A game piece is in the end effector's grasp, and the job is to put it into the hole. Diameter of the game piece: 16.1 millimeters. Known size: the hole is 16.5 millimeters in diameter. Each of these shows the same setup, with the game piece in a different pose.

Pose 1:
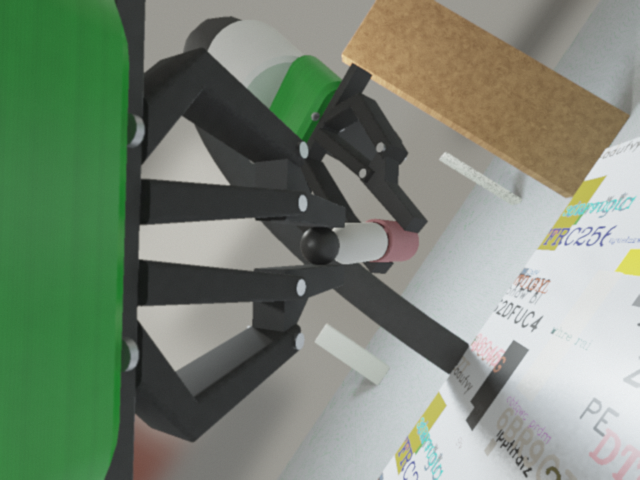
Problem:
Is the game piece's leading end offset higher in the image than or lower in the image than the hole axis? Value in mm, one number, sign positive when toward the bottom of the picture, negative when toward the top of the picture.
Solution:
0.4
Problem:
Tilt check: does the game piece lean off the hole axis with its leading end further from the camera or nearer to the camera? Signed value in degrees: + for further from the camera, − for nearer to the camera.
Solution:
0.0
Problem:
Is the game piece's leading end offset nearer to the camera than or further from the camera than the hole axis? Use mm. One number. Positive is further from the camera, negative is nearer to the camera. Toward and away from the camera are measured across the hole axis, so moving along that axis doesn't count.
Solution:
-2.0
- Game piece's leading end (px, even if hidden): (371, 241)

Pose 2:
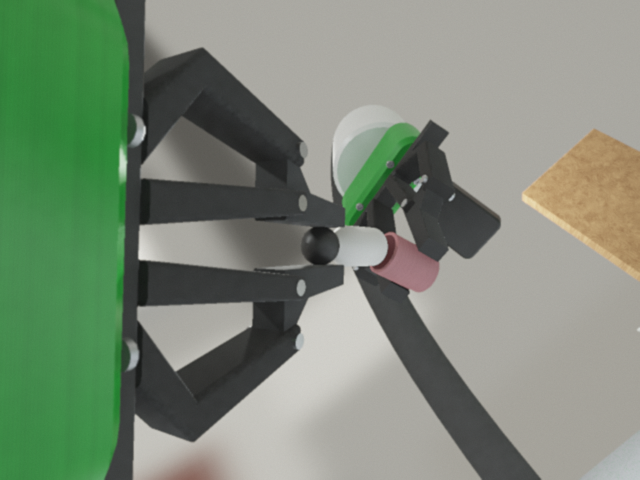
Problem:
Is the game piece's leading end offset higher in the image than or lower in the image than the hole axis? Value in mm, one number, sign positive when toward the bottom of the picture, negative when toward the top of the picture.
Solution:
0.1
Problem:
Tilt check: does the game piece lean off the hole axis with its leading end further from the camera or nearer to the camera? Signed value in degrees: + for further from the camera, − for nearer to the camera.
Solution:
29.9
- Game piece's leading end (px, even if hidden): (371, 246)

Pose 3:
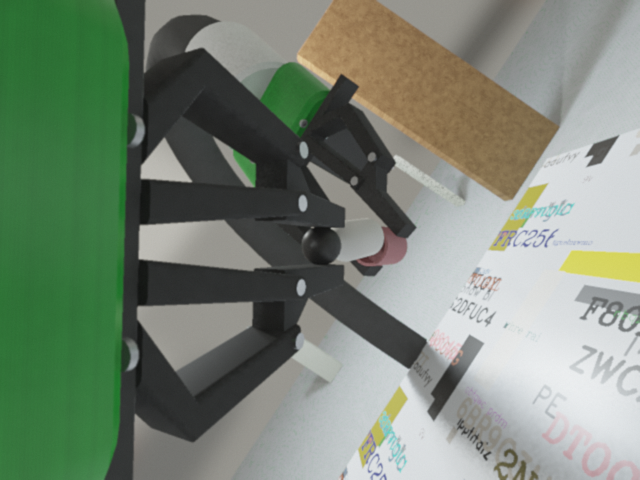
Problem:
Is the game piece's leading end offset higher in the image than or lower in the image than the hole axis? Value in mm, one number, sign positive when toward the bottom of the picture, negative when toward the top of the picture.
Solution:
-3.9
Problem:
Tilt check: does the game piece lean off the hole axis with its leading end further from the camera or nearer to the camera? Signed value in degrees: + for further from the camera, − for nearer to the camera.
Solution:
-2.5
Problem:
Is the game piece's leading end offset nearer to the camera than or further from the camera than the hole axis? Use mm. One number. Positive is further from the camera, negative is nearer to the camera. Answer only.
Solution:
-5.4
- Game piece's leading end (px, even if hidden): (367, 236)

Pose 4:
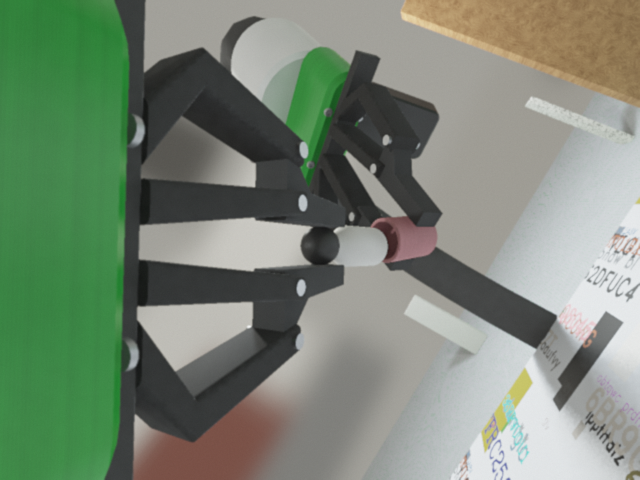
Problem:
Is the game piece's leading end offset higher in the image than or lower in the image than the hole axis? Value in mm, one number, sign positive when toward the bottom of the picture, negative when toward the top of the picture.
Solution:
1.9
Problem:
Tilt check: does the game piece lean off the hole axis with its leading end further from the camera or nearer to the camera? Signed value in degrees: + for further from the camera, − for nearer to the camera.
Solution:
13.3
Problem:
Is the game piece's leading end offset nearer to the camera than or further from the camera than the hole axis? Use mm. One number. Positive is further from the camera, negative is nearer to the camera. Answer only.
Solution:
3.5
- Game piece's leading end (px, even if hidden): (371, 246)

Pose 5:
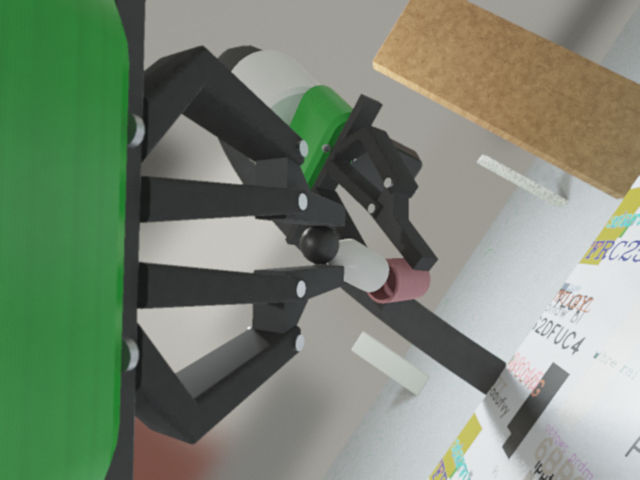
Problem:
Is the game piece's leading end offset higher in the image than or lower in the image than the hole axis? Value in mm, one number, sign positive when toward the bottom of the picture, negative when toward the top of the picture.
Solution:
-3.2
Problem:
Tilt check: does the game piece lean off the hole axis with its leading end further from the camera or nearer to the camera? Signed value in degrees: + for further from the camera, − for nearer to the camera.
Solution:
3.0
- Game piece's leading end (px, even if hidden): (373, 273)

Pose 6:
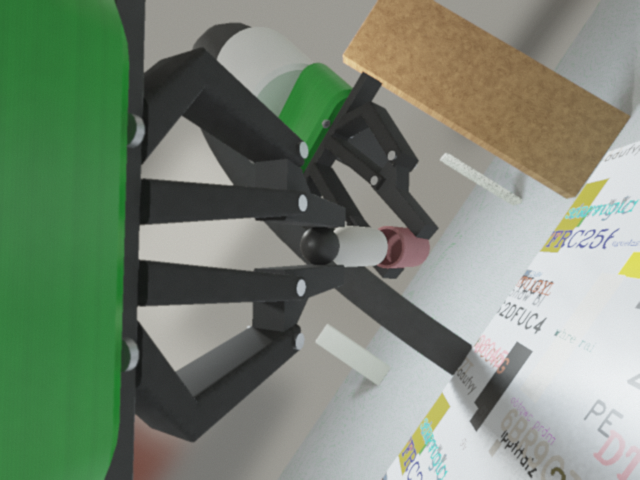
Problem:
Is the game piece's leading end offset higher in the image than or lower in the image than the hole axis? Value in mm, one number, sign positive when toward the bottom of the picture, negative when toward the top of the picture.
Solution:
0.0
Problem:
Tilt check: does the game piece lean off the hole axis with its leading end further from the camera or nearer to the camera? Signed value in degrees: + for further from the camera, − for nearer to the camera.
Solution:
0.0
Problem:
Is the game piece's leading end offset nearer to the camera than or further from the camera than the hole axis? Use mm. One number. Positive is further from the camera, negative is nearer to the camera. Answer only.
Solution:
0.0
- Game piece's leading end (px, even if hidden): (371, 246)
